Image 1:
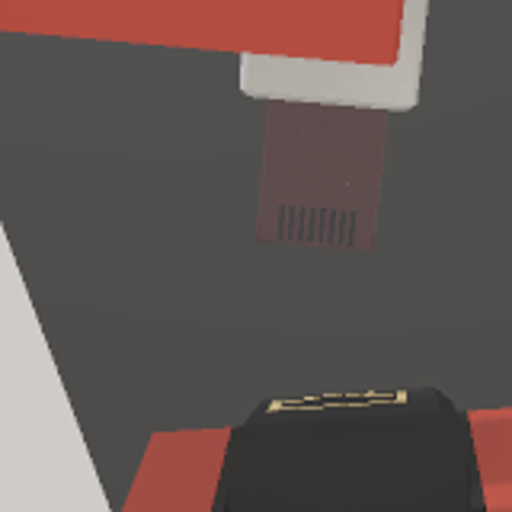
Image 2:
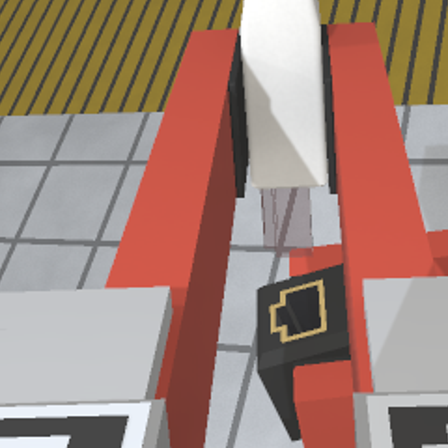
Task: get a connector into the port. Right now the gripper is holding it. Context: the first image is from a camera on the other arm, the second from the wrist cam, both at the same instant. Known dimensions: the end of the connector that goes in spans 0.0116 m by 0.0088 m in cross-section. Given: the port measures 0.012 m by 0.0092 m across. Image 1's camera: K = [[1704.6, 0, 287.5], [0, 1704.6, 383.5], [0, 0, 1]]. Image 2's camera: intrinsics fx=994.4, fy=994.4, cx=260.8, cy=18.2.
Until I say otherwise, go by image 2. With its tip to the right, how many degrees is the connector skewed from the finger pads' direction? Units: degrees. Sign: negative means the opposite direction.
0.0
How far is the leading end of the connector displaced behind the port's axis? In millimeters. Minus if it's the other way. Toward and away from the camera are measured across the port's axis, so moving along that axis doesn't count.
-1.8
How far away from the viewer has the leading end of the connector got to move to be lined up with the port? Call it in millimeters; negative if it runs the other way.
1.8
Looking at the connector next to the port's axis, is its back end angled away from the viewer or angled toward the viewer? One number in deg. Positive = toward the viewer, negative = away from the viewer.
-5.7
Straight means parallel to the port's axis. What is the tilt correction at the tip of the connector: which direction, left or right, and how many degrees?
Right, 18.3°
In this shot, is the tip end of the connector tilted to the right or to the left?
It's tilted to the left.
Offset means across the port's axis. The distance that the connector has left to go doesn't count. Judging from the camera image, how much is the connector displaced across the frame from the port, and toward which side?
3.9 mm toward the right
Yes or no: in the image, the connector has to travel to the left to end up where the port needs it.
Yes
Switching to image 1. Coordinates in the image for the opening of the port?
(338, 401)
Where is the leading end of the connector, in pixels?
(316, 237)
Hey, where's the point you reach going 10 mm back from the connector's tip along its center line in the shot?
(324, 140)
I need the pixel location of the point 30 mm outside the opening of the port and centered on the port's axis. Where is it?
(316, 110)
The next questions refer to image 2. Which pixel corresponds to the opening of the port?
(302, 310)
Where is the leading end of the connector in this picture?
(294, 242)
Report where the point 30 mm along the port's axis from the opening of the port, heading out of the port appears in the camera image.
(249, 192)
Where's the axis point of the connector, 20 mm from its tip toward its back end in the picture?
(288, 143)
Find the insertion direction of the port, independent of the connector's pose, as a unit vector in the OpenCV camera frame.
[0.35, 0.84, 0.42]
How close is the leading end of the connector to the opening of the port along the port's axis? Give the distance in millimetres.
17.1 mm
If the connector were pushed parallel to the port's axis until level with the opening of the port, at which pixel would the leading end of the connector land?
(323, 307)
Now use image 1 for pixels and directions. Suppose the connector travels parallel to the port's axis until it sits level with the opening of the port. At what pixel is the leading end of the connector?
(328, 406)
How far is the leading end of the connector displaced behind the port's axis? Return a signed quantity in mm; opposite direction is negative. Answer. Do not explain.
-4.2
